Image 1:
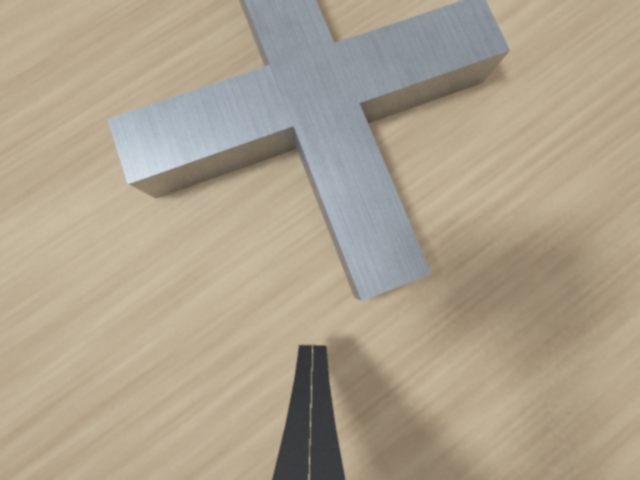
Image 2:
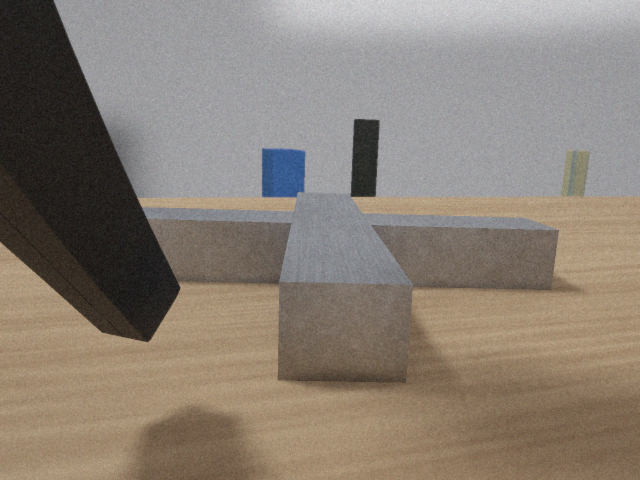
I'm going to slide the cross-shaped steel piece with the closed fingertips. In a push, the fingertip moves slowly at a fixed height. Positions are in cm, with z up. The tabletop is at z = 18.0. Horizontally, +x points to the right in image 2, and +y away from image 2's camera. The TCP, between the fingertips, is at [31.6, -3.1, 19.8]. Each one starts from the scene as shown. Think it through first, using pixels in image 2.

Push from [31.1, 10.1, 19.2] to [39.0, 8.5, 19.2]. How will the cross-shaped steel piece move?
Center of mass: [328, 246]
Path: [240, 222] to [425, 235]
Looking along the push, its line passes 3.0 cm left of the center of mass.
Pushing on the left turns it clockwise.
Answer: It slides, and turns clockwise by about 35° (seen from above).

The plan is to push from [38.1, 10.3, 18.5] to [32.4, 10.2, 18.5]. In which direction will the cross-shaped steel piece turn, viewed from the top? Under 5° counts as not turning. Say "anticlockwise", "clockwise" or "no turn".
Center of mass: [328, 246]
Path: [396, 241] to [269, 237]
Looking along the push, its line passes 3.9 cm right of the center of mass.
Pushing on the right turns it counterclockwise.
Answer: anticlockwise

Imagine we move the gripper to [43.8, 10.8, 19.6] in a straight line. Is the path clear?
Path of the gripper's tip: [146, 315] to [523, 218]
Height above the table: 1.8 cm to 1.6 cm
After 2.7 cm, a finger hits the cross-shaped steel piece at [283, 268].
Answer: No
